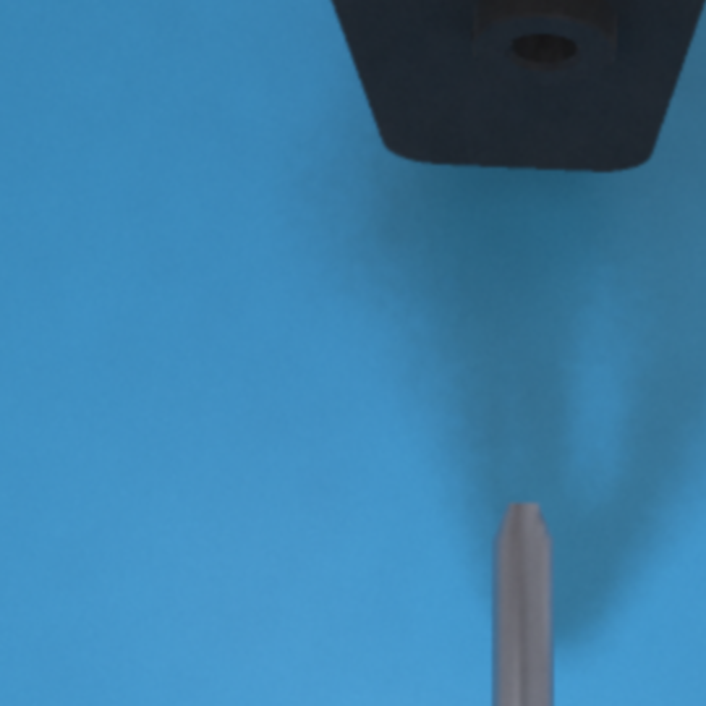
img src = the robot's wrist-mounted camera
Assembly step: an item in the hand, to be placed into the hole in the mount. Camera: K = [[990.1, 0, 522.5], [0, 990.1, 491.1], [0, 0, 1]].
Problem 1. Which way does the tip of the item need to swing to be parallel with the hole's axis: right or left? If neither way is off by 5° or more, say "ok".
ok
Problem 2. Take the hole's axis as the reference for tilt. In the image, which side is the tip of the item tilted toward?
Left
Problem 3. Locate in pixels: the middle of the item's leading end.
(522, 503)
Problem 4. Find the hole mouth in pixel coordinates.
(543, 53)
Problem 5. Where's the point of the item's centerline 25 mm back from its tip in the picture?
(522, 685)
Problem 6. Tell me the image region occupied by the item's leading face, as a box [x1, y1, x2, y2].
[506, 503, 539, 503]
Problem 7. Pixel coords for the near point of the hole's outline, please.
(544, 37)
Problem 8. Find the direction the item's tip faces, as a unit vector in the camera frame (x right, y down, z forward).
[0.00, -1.00, 0.00]
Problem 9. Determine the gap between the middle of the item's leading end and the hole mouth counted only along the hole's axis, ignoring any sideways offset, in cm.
6.30 cm
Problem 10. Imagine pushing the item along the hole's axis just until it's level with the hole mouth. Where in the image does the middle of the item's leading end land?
(543, 53)
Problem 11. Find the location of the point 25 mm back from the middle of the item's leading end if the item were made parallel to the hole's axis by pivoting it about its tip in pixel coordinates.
(514, 686)
